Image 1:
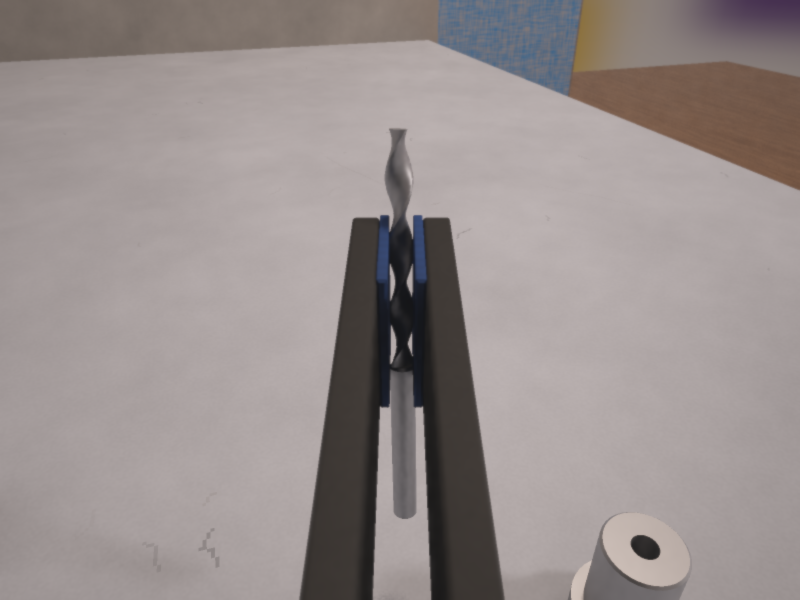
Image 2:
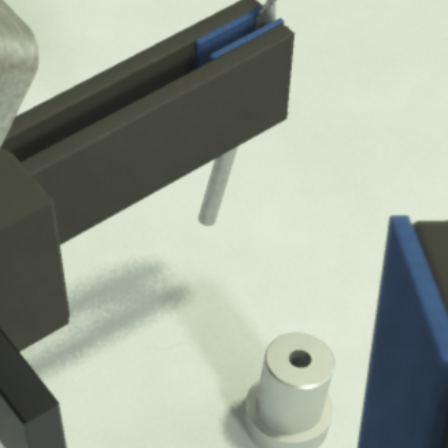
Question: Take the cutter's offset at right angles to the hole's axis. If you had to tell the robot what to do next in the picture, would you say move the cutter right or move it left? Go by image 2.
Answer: I'd say move it right.

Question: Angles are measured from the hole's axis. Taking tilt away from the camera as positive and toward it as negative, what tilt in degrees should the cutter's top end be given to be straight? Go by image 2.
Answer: -9°

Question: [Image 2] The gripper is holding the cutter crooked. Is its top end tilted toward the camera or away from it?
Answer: away

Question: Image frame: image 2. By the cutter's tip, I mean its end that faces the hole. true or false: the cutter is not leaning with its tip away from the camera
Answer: true

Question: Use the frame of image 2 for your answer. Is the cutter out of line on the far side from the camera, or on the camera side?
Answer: On the far side from the camera, 29.1 mm.

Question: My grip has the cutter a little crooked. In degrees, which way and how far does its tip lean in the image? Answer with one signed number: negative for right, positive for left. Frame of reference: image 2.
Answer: 8°

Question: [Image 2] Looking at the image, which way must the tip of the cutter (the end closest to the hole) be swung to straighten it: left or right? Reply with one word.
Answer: right

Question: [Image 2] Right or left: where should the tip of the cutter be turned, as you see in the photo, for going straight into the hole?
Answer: right
